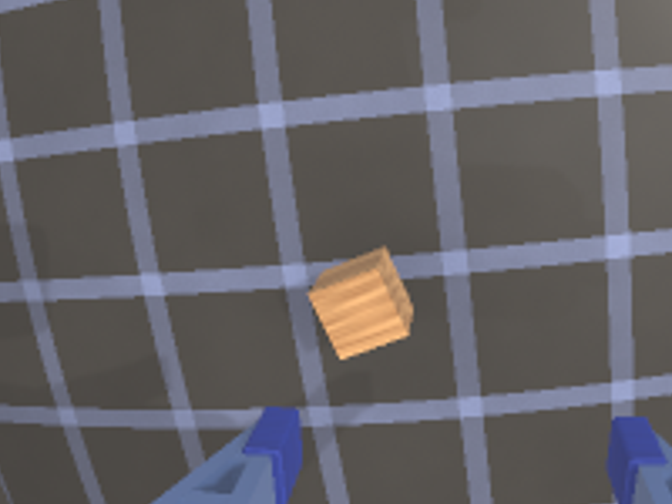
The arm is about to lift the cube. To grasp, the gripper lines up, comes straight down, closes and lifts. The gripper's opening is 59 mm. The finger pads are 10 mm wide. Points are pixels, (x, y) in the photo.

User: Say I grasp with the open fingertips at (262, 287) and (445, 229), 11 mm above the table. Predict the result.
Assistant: It's held firmly, and lifts cleanly.
